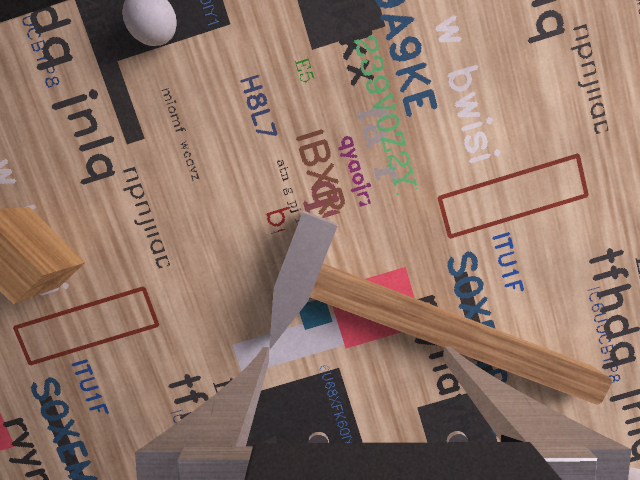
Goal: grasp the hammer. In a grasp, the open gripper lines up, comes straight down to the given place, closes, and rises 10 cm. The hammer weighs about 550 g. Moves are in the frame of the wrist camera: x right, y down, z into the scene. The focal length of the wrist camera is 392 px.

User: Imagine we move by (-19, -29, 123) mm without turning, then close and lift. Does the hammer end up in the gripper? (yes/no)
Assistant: yes

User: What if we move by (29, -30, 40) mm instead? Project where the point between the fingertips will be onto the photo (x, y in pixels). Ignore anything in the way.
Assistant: (402, 278)

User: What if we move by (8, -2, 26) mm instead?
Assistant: (367, 335)

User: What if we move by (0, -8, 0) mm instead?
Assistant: (356, 336)

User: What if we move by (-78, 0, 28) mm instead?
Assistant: (200, 337)
